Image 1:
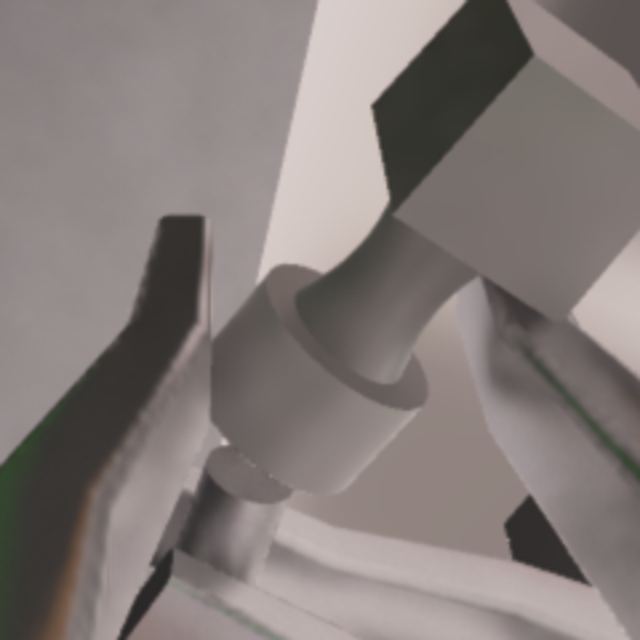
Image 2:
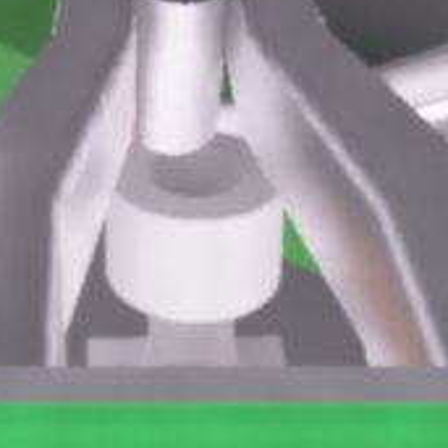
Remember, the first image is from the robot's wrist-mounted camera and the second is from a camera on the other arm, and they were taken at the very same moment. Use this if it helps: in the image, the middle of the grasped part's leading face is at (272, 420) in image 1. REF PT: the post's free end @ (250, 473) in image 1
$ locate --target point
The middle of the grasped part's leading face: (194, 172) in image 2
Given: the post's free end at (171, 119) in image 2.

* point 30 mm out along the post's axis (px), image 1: (339, 243)
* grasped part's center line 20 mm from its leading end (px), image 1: (390, 287)
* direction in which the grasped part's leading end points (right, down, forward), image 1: [-0.58, 0.71, 0.40]
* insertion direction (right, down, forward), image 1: [-0.30, 0.84, 0.45]
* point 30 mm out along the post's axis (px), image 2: (159, 284)
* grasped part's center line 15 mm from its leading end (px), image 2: (192, 280)
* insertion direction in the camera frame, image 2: [0.00, -0.76, -0.65]
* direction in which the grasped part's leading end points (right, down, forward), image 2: [-0.01, -0.92, -0.39]
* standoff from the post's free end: 0.009 m
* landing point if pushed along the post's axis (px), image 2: (199, 115)
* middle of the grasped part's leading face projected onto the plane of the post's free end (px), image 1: (245, 489)

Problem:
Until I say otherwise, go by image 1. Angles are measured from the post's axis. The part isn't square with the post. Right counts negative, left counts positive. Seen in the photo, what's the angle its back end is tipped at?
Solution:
-18°

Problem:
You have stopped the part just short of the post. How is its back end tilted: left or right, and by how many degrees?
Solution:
Right, 18°

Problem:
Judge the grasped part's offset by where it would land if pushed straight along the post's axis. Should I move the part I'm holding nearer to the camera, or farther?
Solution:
I should move it farther.

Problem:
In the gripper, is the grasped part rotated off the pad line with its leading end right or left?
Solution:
left
